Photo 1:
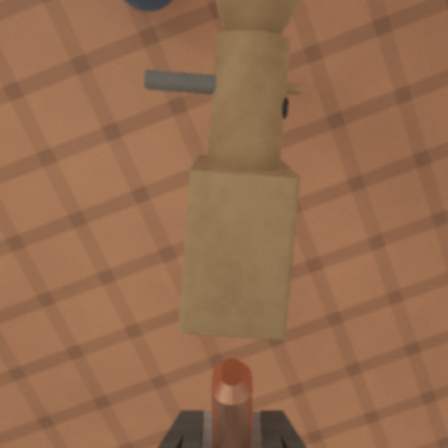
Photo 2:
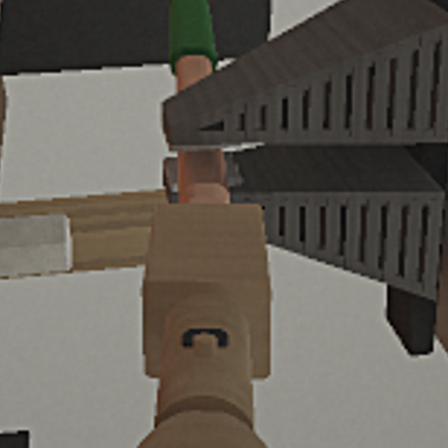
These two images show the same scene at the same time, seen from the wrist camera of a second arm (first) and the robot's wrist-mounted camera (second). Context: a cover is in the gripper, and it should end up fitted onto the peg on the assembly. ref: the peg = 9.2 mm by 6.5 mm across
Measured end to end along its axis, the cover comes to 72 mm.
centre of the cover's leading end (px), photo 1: [232, 304]
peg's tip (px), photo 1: [232, 371]
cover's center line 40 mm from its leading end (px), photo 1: [252, 45]
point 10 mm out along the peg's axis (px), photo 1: [232, 313]
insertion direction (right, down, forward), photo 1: [0.00, 0.99, 0.12]
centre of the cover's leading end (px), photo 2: [208, 244]
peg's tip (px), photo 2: [204, 204]
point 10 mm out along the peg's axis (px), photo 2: [207, 238]
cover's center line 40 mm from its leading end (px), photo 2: [204, 432]
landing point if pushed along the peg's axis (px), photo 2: [205, 204]
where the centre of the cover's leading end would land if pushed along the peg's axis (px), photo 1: [232, 372]

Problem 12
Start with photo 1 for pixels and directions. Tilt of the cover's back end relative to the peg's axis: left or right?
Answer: right

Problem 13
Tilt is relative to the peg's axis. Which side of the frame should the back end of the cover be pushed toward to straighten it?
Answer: Left

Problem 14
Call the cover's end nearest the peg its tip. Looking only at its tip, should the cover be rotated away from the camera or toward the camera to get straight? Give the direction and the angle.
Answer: Away from the camera, 3°

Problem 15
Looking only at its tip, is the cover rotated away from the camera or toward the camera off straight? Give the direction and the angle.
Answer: Toward the camera, 3°

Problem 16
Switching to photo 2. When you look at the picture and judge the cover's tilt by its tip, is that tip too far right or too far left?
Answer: The tip is too far right.

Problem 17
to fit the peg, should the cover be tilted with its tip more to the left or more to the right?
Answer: left
